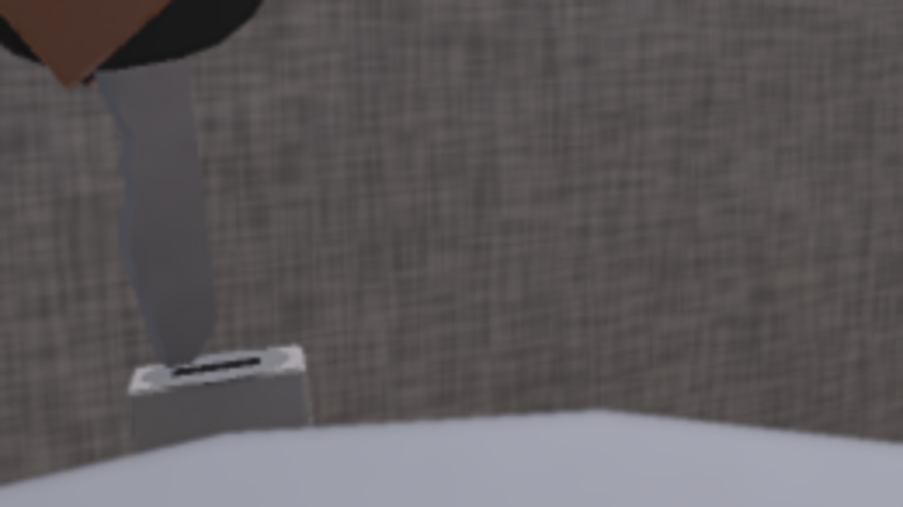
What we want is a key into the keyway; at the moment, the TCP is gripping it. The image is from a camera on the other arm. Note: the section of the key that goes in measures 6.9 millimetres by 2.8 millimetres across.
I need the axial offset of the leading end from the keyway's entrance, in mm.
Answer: 3.5

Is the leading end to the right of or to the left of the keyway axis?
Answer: Left

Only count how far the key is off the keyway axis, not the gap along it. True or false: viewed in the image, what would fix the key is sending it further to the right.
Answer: True

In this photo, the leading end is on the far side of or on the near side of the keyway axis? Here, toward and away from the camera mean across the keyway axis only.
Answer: Near side

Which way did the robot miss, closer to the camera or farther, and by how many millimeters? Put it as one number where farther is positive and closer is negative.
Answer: -14.2 mm

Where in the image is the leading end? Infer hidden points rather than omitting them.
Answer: [175, 362]

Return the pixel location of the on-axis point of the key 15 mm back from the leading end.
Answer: [150, 169]

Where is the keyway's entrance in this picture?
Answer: [215, 367]

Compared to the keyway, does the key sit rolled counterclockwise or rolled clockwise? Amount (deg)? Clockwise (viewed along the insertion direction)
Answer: 22.9° counterclockwise

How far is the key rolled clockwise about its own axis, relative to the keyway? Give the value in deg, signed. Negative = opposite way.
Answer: -22.9

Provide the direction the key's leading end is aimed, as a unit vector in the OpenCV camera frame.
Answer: [0.13, 0.93, 0.35]

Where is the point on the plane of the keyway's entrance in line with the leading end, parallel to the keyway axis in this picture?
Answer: [182, 405]
